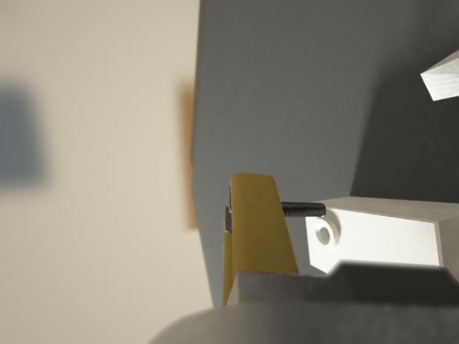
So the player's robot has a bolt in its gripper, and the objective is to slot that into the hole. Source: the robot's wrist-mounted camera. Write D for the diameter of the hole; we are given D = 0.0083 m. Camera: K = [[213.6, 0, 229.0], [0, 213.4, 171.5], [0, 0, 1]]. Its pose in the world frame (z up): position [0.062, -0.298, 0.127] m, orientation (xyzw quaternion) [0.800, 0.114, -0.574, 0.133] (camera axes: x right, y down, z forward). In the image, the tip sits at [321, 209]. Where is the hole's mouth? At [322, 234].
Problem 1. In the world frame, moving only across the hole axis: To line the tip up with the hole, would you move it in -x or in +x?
+x
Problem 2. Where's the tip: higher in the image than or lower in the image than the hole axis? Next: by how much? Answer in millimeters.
higher, 13 mm
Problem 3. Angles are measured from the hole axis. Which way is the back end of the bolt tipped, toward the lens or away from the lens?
Toward the lens
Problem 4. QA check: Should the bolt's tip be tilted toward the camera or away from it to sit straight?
The tip should be tilted 3.8° toward the camera.
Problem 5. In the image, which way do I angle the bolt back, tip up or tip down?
Tip up
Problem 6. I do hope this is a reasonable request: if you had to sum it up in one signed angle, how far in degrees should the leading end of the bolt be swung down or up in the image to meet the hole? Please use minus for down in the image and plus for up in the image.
+7.6°
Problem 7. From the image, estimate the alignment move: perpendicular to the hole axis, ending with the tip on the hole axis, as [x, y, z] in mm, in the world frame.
[2.5, -14.8, 0.0]
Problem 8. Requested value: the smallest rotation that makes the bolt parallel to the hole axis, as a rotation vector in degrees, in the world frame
[8, 2, 0]
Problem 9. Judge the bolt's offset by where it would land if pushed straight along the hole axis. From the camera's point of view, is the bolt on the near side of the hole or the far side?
The near side.
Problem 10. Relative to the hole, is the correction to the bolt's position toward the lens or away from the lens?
Away from the lens
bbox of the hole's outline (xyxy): [317, 226, 327, 241]
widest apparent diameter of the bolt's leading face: 14 px
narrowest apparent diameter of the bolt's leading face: 10 px
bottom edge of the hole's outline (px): [324, 241]
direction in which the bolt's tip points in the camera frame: [0.94, 0.07, 0.32]
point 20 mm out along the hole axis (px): [292, 240]
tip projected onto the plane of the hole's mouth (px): [324, 209]
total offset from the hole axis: 15 mm
